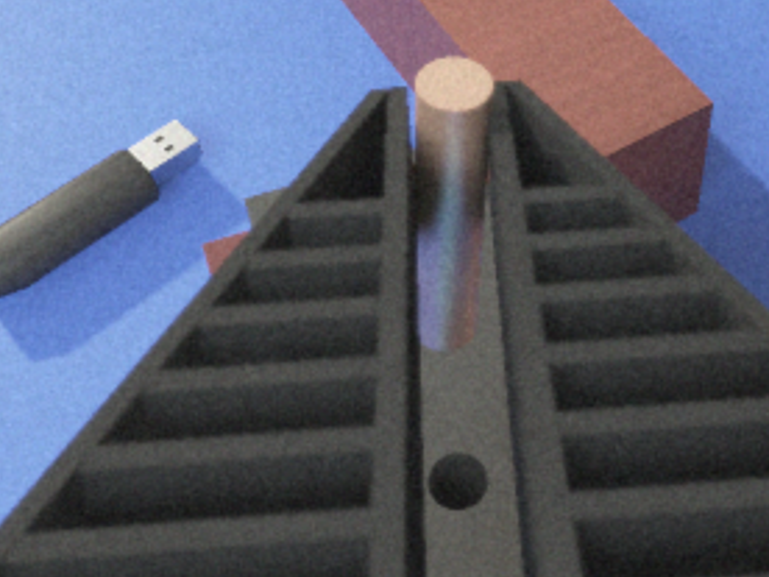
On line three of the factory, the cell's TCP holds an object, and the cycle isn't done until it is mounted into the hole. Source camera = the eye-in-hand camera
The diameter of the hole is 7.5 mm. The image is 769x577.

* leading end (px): (445, 323)
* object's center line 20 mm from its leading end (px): (449, 197)
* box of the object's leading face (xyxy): [412, 297, 477, 351]
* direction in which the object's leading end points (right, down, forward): [-0.05, 0.76, 0.65]
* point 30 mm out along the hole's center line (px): (449, 345)
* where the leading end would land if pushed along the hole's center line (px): (456, 482)
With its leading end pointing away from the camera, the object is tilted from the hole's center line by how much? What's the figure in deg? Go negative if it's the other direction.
-2
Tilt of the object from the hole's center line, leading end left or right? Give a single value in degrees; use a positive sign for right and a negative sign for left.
-4
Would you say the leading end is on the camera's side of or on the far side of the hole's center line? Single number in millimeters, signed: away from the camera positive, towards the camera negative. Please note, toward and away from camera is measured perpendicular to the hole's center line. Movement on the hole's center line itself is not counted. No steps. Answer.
-0.2
